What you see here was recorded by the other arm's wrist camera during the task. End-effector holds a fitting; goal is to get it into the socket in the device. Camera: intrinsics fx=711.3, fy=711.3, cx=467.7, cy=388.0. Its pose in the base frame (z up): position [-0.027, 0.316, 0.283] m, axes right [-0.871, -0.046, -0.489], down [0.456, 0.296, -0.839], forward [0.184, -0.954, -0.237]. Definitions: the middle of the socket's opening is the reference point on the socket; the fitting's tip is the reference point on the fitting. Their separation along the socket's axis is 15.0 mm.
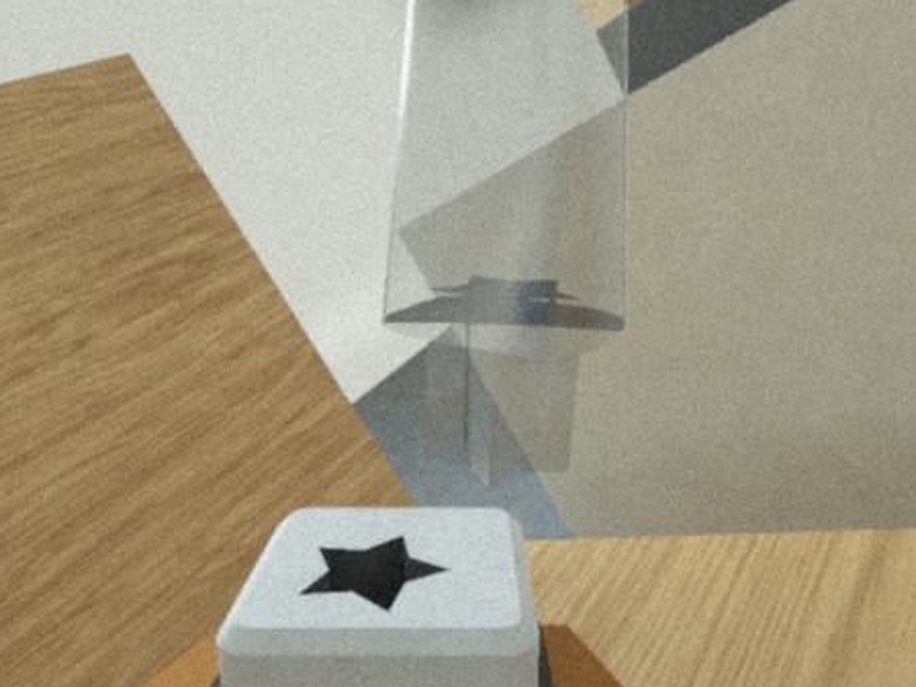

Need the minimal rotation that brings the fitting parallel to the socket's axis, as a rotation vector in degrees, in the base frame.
[4, 2, 2]

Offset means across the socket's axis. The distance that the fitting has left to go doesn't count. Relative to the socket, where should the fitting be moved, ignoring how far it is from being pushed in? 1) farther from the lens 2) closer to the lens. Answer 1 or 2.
1

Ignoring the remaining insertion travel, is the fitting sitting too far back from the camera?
No.

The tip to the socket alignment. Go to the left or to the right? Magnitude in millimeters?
13.8 mm left

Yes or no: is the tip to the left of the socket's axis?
No

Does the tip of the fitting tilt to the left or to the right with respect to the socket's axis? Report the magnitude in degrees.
1° left

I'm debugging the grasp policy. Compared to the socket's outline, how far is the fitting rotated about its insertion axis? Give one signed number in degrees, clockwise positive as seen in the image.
28°

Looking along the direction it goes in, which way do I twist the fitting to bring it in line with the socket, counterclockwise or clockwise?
Twist it 28° counterclockwise.

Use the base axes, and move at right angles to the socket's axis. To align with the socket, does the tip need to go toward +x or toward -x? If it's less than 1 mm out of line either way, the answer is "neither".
+x

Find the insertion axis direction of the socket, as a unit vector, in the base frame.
[0.49, 0.03, -0.87]

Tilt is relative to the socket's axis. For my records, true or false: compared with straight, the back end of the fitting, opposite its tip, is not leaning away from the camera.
True

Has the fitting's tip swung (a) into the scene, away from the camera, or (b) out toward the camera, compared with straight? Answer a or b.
a
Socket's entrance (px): (372, 569)
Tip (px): (499, 455)
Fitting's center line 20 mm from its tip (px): (507, 259)
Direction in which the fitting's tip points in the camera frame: [-0.02, 0.94, 0.34]
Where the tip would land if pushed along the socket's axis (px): (497, 586)
